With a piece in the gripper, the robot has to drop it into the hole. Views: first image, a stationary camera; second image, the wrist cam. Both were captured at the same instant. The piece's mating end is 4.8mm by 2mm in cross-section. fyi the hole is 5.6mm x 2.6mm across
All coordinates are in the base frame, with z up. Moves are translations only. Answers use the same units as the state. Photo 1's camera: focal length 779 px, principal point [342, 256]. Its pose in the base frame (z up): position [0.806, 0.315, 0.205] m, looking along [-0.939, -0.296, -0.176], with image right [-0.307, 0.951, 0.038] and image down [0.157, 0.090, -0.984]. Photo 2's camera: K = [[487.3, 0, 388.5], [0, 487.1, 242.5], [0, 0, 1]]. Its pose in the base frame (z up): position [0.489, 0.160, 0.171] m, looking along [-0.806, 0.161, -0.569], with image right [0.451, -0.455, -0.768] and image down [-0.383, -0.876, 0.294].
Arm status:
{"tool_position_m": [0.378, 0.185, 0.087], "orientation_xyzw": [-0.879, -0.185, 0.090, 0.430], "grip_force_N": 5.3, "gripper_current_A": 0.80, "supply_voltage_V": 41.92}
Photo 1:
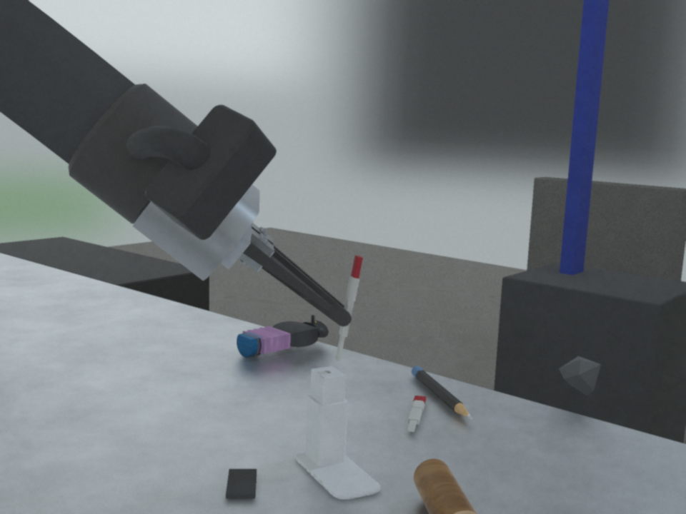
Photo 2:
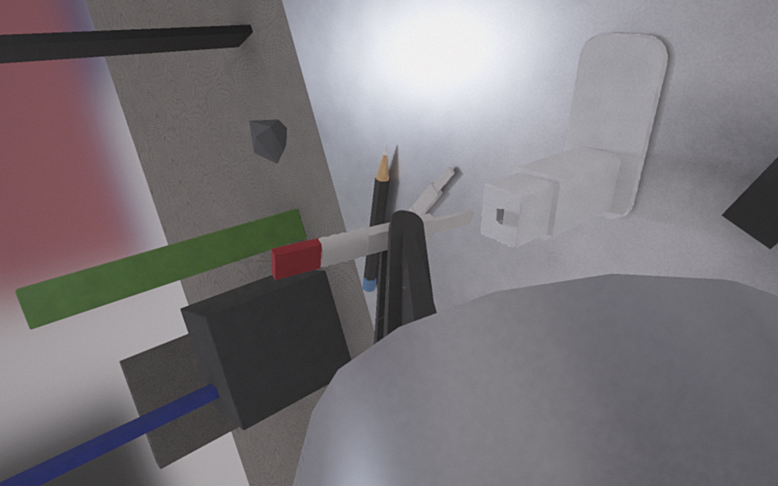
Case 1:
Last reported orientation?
[-0.879, -0.185, 0.090, 0.430]
